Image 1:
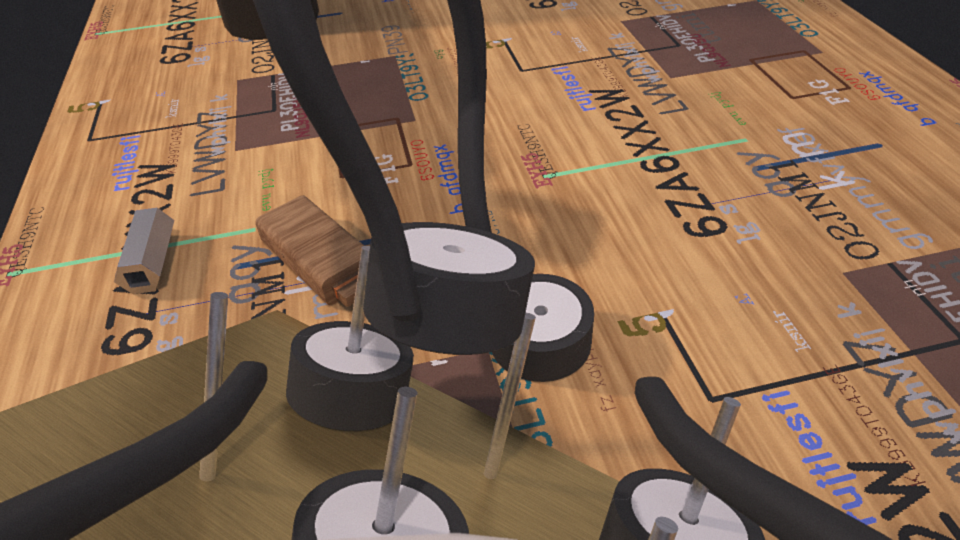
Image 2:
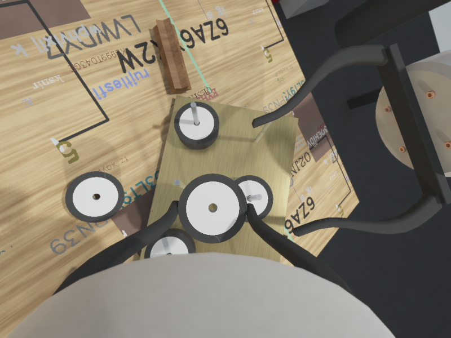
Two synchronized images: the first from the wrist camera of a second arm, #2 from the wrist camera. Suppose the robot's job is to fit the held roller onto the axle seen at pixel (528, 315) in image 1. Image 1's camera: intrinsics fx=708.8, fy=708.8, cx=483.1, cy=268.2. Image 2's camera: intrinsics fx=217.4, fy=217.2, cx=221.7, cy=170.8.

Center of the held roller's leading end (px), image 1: (443, 317)
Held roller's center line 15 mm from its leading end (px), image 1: (450, 268)
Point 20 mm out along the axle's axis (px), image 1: (542, 257)
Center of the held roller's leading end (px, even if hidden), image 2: (212, 206)
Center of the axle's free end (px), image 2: (176, 182)
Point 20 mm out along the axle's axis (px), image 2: (172, 179)
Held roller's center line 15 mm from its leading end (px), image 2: (212, 207)
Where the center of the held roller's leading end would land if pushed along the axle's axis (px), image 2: (212, 206)
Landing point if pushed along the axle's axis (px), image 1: (441, 328)
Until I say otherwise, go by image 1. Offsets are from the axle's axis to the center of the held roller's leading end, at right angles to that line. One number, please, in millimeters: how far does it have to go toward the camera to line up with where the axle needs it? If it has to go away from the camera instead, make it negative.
-22 mm
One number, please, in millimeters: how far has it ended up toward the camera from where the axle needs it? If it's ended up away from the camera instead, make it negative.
+22 mm
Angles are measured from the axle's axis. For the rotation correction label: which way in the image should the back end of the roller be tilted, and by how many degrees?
Right, 2°
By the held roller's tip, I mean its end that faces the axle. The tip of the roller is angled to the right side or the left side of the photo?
It is angled to the right side.
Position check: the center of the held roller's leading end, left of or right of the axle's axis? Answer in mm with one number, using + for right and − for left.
-25
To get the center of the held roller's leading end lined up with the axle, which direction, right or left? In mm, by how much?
25 mm right
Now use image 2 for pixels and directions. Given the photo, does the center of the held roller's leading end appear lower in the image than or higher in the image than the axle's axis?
Lower
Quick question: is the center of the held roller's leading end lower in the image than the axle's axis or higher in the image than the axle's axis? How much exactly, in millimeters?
18 mm lower
